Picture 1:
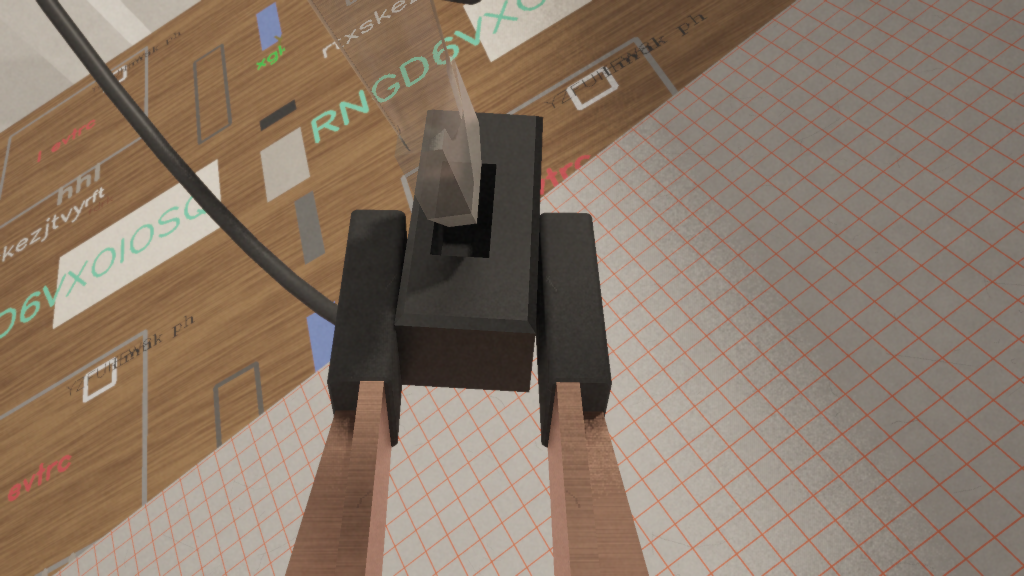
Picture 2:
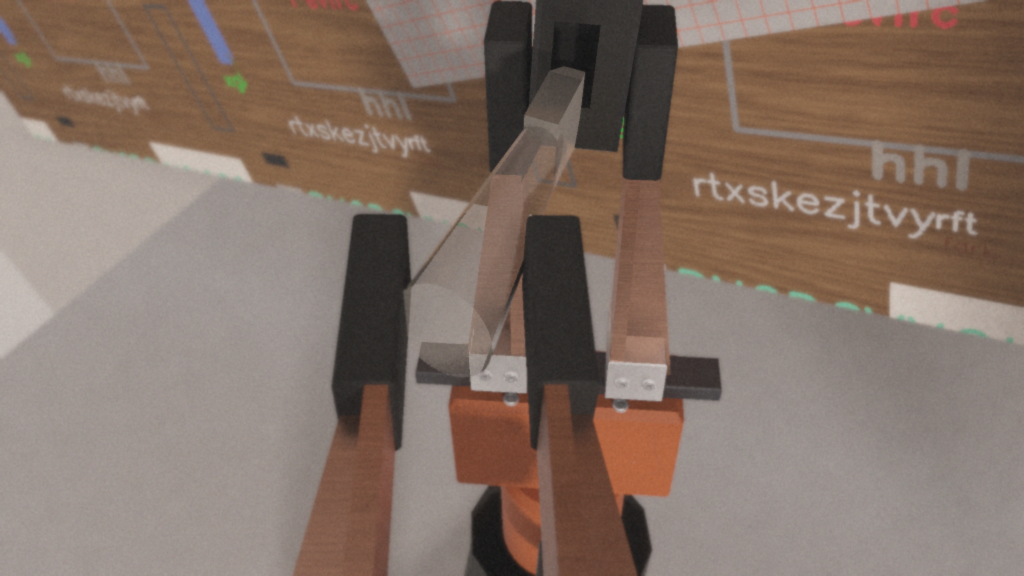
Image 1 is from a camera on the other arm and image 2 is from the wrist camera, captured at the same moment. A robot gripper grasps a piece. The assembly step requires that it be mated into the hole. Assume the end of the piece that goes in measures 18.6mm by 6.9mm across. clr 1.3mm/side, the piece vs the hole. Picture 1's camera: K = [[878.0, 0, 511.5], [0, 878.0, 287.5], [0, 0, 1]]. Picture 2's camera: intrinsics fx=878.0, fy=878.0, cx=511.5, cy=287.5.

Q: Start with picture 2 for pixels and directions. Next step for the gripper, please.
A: Swing the piece's rear end 16° right and 3° towards the camera, pivoting on its leading end. Move the piece 0.2 cm towards the camera. Then guide it straight in.

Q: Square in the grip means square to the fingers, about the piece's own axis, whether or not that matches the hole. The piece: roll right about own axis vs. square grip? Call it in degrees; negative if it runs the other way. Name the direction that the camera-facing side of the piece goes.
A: -1

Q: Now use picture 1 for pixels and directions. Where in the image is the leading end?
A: (465, 194)

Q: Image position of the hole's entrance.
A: (464, 207)

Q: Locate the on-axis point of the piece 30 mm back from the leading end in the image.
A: (401, 51)

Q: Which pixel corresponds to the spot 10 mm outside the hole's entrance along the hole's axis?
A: (464, 164)

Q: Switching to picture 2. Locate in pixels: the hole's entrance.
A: (572, 66)

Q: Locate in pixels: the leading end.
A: (572, 92)

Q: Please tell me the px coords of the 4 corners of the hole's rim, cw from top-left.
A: (554, 21), (600, 25), (589, 108), (547, 104)

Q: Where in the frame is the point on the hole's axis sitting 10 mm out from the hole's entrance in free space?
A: (570, 95)

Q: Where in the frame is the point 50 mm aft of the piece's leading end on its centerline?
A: (481, 263)

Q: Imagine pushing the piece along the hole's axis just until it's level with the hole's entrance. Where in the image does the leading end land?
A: (573, 76)

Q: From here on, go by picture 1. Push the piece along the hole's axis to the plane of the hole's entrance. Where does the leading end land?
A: (465, 218)
